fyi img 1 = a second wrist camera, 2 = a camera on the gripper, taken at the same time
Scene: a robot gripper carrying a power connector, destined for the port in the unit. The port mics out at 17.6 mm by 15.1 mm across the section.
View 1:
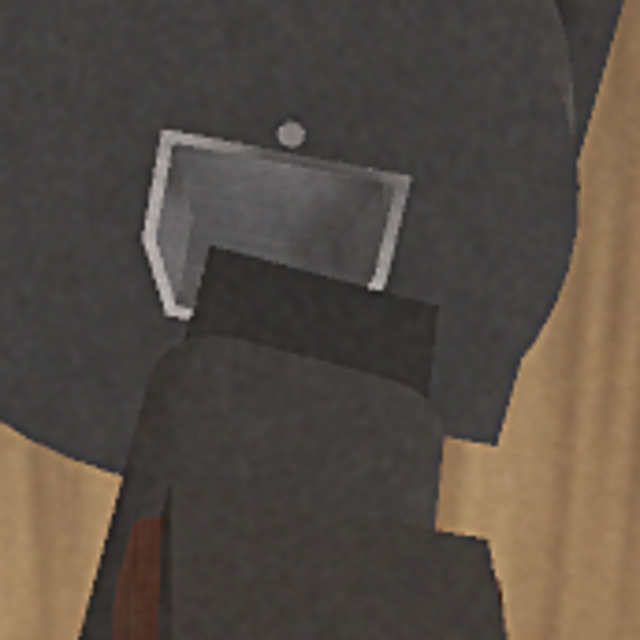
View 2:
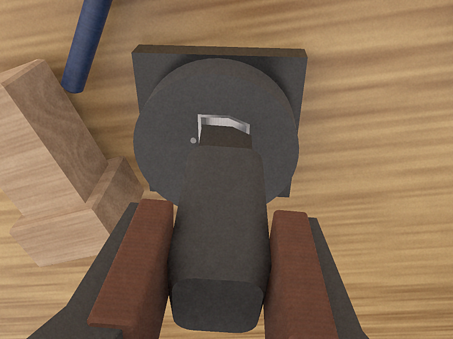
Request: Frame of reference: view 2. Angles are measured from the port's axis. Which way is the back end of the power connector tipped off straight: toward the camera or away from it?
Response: The back end is tipped away from the camera.
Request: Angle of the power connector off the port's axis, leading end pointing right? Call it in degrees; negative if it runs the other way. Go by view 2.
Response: -2
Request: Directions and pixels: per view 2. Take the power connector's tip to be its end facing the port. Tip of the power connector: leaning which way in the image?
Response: Left
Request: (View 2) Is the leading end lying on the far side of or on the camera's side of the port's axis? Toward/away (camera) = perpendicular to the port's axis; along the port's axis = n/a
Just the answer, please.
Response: Camera's side
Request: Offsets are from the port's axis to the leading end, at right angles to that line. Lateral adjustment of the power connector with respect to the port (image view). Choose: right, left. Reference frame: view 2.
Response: Left
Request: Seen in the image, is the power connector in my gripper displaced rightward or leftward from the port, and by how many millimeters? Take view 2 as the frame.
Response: Rightward, 0.9 mm
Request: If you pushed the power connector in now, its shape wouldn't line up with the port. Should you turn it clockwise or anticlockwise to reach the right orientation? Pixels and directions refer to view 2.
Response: Turn it anticlockwise.
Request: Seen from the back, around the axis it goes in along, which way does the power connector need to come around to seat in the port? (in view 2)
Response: Counterclockwise
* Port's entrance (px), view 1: (267, 243)
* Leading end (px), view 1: (301, 350)
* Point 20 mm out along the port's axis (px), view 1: (247, 394)
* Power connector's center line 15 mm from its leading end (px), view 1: (276, 478)
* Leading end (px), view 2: (225, 150)
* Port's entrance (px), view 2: (223, 141)
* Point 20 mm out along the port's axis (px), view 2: (219, 175)
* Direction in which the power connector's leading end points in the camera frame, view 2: [0.03, -0.60, 0.80]
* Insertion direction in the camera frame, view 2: [0.06, -0.56, 0.83]
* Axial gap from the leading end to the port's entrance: 11.7 mm
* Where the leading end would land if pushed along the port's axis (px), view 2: (227, 132)
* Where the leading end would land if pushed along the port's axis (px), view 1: (310, 265)
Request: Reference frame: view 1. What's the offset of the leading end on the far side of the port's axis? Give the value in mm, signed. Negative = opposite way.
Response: +1.6
